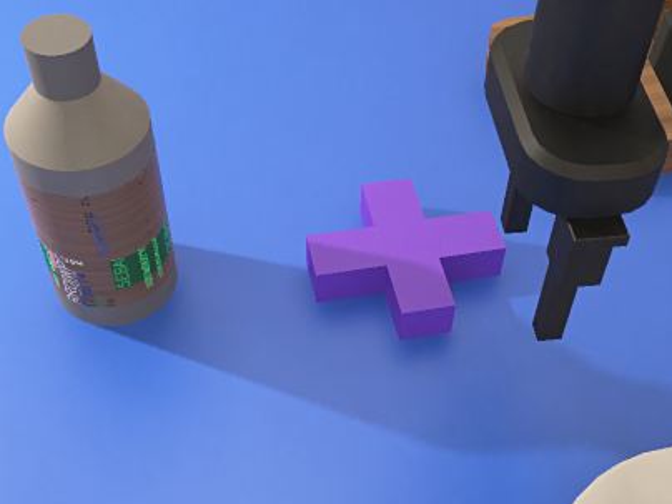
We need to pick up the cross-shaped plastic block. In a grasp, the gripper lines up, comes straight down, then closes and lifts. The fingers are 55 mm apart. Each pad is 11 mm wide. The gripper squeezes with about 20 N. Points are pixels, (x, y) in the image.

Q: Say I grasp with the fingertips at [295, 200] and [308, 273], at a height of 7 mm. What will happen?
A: A finger hits the cross-shaped plastic block on the way in.
